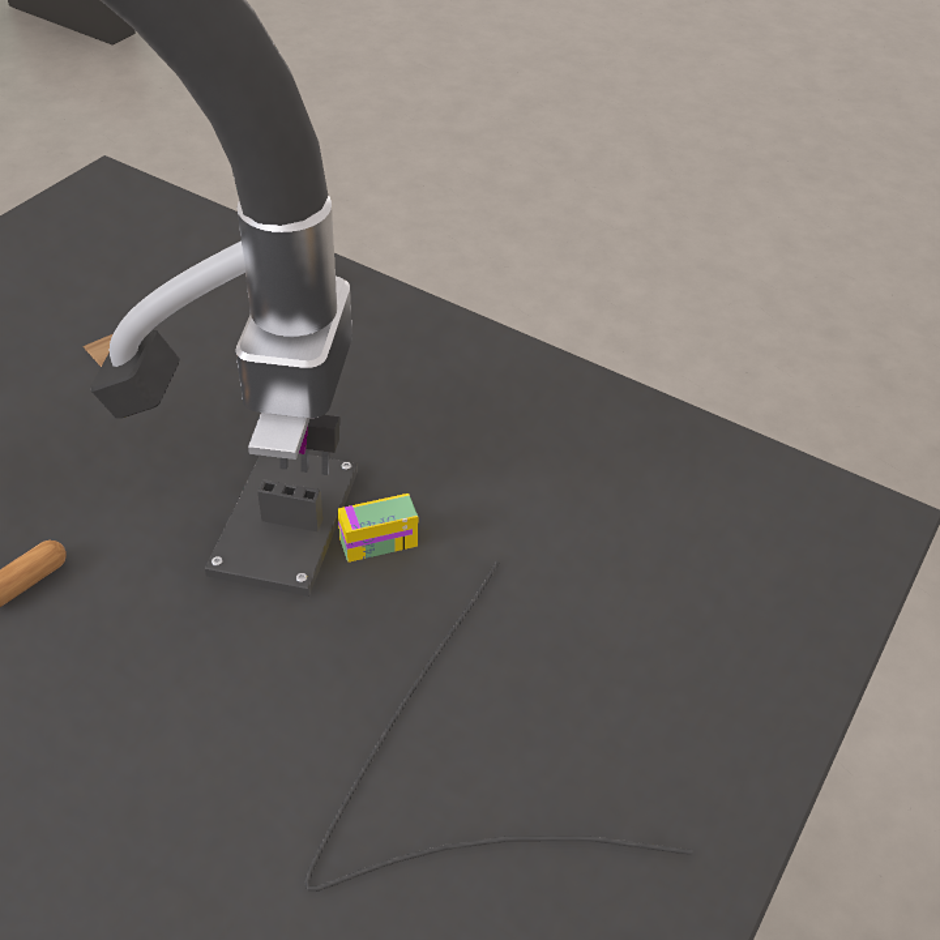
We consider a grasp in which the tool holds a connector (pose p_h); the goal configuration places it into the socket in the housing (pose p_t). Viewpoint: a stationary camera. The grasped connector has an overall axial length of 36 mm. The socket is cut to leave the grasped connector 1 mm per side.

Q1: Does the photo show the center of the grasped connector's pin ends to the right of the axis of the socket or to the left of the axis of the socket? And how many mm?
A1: Right, 9.9 mm
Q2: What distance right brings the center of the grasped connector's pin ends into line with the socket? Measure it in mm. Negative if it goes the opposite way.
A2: -9.9
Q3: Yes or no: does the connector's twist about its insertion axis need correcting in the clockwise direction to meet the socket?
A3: Yes
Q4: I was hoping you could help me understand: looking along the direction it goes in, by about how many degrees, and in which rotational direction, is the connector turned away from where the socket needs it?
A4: 4° counterclockwise
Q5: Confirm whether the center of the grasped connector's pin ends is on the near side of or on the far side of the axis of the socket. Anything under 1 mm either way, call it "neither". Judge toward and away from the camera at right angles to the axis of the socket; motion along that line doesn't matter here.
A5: Far side
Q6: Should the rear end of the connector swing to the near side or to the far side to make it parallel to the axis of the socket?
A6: Near side
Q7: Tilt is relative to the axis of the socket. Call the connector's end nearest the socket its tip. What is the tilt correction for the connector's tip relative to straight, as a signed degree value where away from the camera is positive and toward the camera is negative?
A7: +10°
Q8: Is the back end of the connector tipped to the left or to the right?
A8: right
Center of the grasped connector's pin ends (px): (304, 470)
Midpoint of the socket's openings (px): (289, 490)
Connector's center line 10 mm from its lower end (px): (304, 456)
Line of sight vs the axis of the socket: 43°
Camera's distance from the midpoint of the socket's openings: 63.3 cm
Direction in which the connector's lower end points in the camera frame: [-0.08, 0.81, 0.59]
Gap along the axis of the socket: 2.0 mm
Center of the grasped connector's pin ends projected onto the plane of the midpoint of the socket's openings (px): (304, 472)
